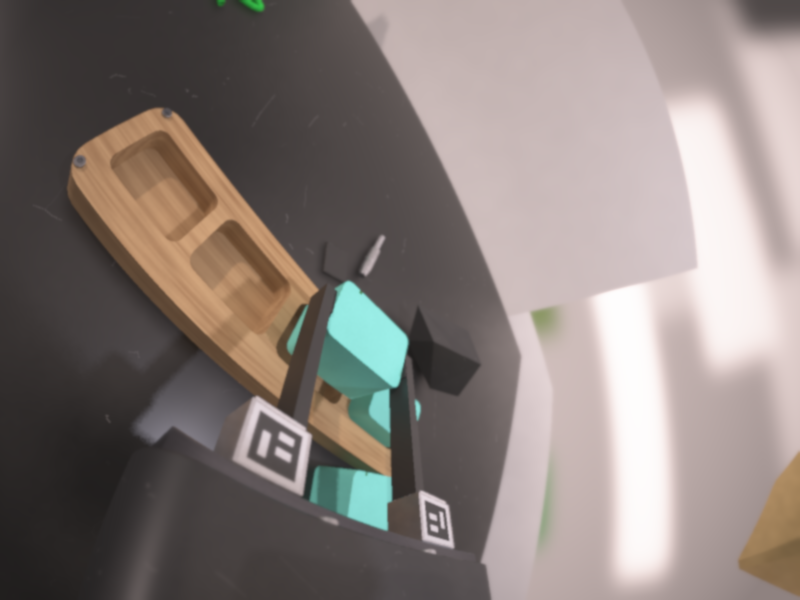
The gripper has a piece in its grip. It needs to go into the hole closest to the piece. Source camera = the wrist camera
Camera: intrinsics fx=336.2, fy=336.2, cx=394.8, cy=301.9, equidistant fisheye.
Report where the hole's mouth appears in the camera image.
[319, 354]
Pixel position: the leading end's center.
[330, 351]
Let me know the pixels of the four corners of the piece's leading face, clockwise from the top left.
[309, 301], [368, 353], [353, 402], [284, 349]
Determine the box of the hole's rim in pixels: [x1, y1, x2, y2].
[272, 298, 357, 408]
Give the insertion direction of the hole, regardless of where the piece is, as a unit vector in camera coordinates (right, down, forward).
[-0.82, 0.23, 0.53]
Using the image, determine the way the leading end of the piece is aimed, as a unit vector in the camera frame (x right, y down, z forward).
[-0.76, 0.36, 0.54]
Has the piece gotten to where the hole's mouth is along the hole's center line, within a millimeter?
No
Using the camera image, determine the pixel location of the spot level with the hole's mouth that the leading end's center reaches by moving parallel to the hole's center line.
[319, 354]
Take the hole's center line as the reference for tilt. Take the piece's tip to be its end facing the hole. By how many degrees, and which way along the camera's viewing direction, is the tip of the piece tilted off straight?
2° away from the camera
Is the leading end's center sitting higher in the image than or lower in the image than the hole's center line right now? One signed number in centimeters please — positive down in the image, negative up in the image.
-0.02
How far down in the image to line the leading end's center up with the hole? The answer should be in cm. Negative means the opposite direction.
+0.02
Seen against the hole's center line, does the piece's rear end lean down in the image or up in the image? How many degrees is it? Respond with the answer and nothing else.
Up, 8°
